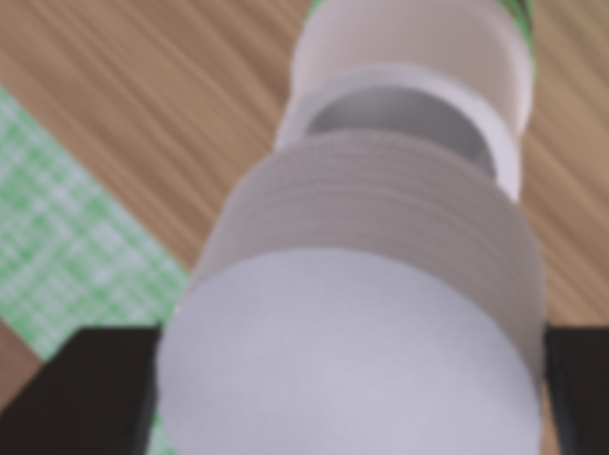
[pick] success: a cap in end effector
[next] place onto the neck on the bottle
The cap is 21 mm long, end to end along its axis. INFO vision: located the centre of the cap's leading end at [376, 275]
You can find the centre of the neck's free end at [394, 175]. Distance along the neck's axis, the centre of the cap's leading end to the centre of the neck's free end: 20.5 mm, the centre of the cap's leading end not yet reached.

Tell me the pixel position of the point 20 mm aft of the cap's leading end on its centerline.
[344, 404]
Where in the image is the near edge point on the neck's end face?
[413, 71]
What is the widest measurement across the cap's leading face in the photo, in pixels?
336 px
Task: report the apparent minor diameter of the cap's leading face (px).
272 px
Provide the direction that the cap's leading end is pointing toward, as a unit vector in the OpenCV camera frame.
[0.17, -0.35, 0.92]
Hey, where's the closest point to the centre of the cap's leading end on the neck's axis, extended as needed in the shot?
[376, 276]
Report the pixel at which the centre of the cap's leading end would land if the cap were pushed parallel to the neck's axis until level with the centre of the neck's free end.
[394, 174]
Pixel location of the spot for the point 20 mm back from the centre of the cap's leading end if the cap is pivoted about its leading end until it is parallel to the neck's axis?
[353, 405]
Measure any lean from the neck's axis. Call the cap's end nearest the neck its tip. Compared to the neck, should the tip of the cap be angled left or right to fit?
Left.
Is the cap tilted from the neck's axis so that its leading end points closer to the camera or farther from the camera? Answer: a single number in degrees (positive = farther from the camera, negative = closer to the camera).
-1
